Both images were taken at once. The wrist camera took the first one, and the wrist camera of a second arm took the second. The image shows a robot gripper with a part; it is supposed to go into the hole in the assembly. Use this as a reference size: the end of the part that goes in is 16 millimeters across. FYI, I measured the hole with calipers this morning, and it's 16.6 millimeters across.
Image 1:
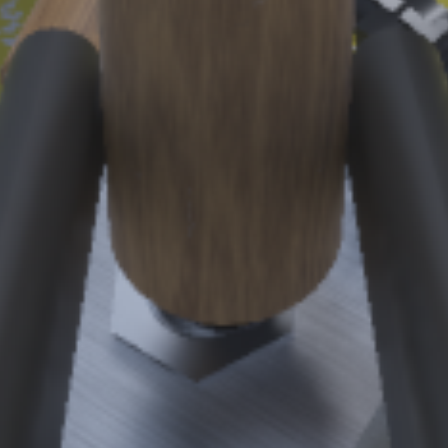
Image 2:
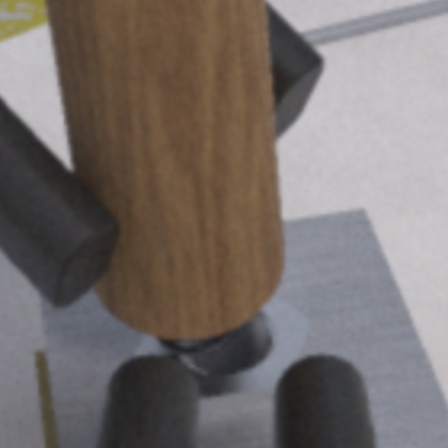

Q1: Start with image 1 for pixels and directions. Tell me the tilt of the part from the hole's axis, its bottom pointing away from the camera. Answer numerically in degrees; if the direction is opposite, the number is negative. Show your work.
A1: Bottom at [225, 289]
50 mm back along its center line: [225, 70]
If it were straight, that would be at [165, 118]
The difference has a component of 28.6 px away from the camera
At about 7.08 px/mm, that's 28.6 / 7.08 = 4.0 mm
Its back end leans asin(4.0 / 50) = 5° that way, so its bottom points toward the camera
So: -5

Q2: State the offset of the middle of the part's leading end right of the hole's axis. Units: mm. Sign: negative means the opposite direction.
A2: 2.7

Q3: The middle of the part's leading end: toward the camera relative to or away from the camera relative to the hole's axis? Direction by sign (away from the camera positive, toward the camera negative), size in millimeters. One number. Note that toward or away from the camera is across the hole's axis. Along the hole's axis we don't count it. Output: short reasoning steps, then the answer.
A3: Image 1: bottom at [225, 289], hole at [204, 281]
Image 2: bottom at [194, 321], hole at [225, 336]
Let g be the gap along the axis, d the offset away from image 1's camera, and s the offset to the right in image 1
s ≈ 2.7 mm
In image 1 it looks -2.4 mm out along the axis: 0.43 g + 0.9 d - 0.01 s = -2.4
In image 2 it looks 3.0 mm out along the axis: 0.71 g - 0.34 d - 0.62 s = 3.0
Solving: g = 4.3 mm, d = -4.7 mm
So: -4.7

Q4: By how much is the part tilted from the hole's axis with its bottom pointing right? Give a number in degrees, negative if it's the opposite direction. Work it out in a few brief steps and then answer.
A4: Bottom at [225, 289]
50 mm back along its center line: [225, 70]
If it were straight, that would be at [165, 118]
The difference has a component of 74.0 px right
At about 8.47 px/mm, that's 74.0 / 8.47 = 8.7 mm
Its back end leans asin(8.7 / 50) = 10° that way, so its bottom points left
So: -10

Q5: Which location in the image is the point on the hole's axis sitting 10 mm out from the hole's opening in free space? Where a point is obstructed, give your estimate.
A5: [193, 253]

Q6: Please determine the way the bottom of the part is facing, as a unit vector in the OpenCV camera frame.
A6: [0.00, 0.66, 0.75]

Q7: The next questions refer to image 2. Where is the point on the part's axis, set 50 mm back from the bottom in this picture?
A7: [170, 121]

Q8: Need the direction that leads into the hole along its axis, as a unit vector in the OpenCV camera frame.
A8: [0.03, 0.68, 0.73]

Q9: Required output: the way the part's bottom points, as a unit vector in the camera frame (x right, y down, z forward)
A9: [0.04, 0.53, 0.85]

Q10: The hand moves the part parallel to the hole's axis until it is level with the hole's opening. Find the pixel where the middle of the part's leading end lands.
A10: [195, 338]

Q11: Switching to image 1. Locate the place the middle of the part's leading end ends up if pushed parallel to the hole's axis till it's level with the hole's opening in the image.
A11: [229, 300]
